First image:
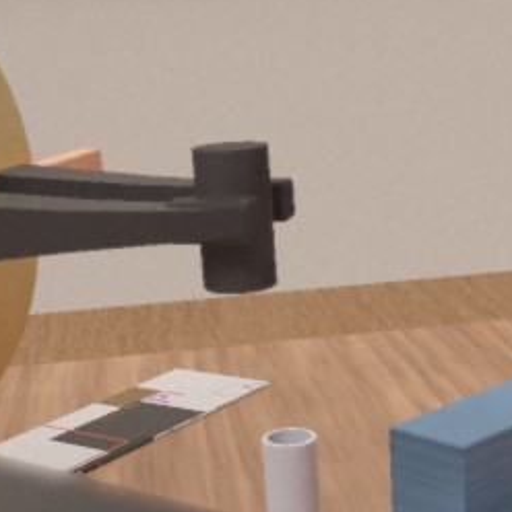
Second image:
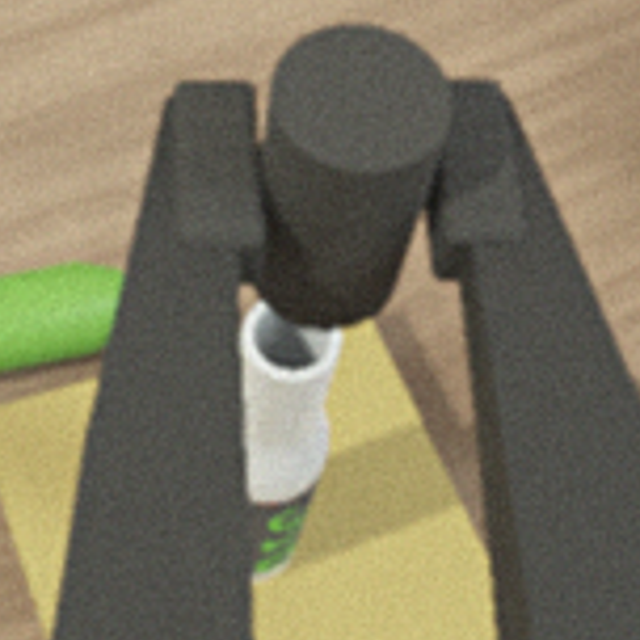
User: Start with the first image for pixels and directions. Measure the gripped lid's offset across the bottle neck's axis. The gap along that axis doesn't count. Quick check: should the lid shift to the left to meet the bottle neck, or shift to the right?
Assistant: It should shift to the right.
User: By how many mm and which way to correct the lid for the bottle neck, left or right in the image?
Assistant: 7.0 mm right
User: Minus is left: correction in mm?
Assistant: 7.0 mm
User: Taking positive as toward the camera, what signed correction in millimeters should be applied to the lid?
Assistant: +2.9 mm
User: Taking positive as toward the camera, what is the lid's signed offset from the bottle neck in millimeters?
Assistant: -2.9 mm
